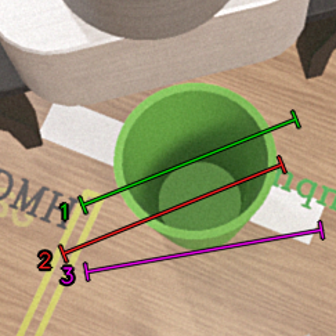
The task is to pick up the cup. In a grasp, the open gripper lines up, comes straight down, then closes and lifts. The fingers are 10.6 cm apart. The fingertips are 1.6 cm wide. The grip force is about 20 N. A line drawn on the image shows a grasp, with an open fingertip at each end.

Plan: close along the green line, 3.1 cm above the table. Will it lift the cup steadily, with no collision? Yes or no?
Yes
